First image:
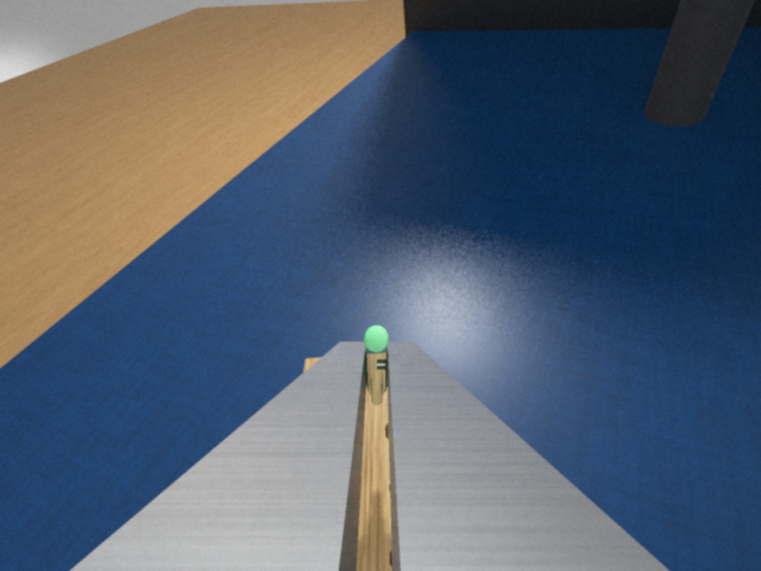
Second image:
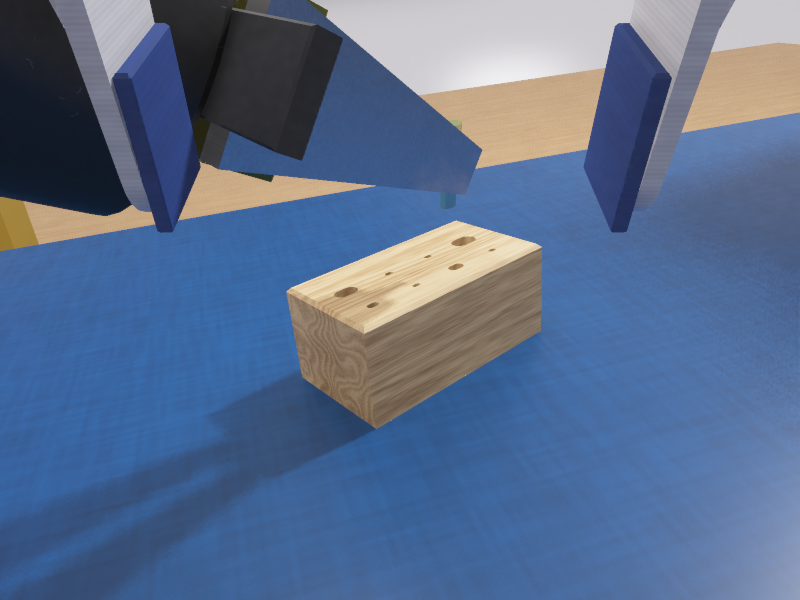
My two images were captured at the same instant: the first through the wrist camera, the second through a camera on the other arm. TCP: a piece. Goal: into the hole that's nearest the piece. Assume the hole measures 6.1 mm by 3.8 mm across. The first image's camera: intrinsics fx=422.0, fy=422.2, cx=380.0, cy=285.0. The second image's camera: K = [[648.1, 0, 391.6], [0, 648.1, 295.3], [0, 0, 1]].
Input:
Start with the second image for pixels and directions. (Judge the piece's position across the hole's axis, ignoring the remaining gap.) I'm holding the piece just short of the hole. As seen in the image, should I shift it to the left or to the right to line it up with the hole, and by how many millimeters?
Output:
To the right, 1.5 mm

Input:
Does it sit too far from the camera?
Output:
Yes.
